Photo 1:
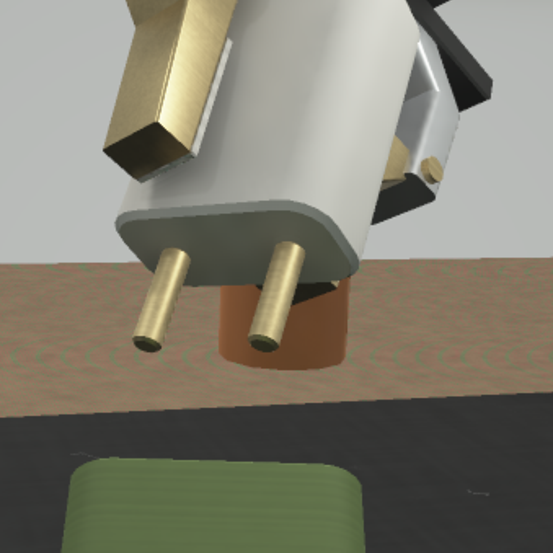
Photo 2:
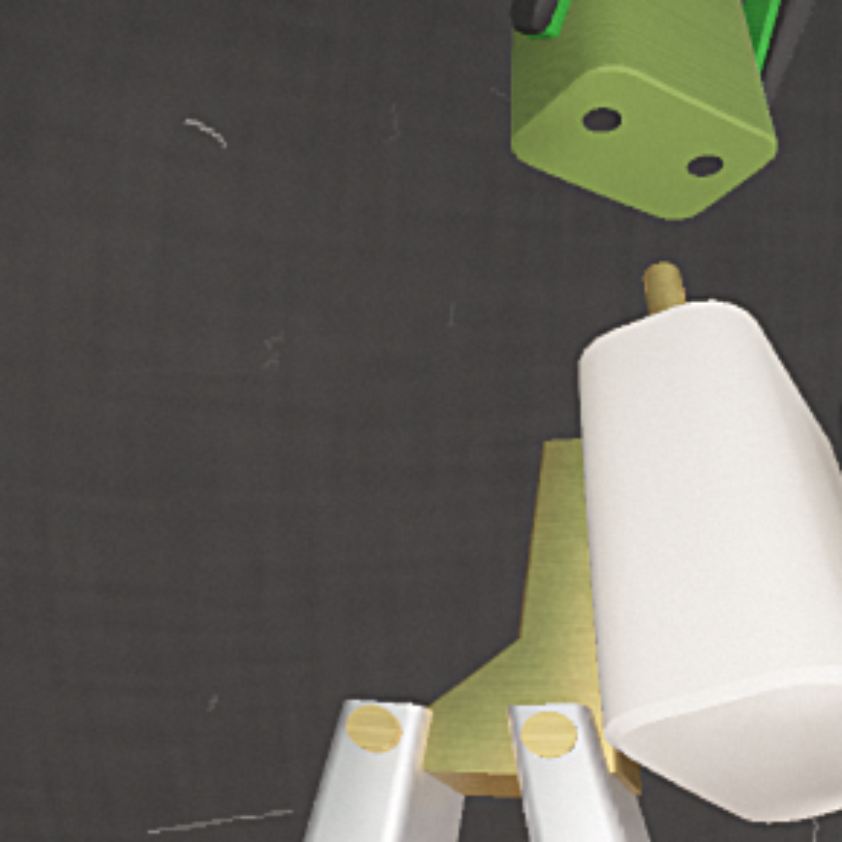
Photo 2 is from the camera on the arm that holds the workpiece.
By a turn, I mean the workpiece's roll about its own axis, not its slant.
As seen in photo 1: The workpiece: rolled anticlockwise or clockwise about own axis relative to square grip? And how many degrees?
16° clockwise
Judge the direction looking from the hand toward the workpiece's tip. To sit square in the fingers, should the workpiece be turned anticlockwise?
no
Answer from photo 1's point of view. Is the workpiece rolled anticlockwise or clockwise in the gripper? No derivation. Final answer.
clockwise
